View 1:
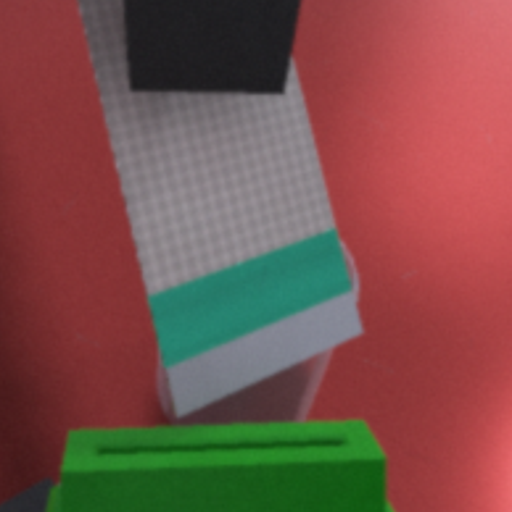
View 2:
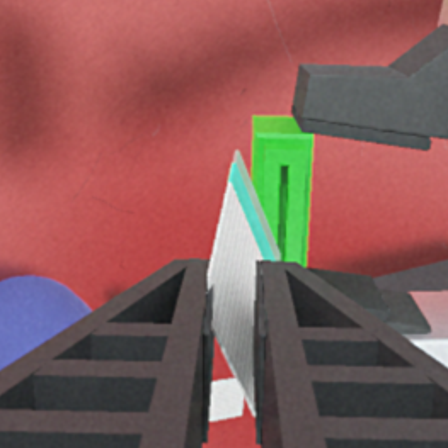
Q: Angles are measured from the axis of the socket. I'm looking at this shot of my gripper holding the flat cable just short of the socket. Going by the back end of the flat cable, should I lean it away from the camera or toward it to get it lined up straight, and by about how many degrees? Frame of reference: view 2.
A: Toward the camera, 14°
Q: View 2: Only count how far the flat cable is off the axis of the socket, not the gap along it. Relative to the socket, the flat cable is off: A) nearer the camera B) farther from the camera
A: A
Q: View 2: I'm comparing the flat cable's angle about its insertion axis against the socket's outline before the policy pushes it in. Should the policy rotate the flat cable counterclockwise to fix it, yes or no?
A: No.
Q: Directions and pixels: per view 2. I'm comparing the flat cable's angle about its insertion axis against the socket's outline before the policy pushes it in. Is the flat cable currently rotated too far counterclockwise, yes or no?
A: Yes.
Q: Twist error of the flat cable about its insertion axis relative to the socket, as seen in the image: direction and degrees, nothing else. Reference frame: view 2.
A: counterclockwise 21°
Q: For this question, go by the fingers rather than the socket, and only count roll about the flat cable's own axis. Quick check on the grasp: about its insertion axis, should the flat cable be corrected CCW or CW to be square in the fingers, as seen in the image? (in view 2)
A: CW
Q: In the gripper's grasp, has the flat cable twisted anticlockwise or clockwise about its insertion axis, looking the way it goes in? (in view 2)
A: Anticlockwise
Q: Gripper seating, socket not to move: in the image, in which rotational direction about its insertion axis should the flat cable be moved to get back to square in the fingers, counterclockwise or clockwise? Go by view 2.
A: Clockwise
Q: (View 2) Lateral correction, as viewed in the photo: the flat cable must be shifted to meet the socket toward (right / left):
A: Right
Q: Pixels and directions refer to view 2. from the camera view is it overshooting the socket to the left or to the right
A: to the left
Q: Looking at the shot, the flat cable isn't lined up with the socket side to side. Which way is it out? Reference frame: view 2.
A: Left
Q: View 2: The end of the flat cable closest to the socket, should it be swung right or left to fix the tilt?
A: It should be swung left.
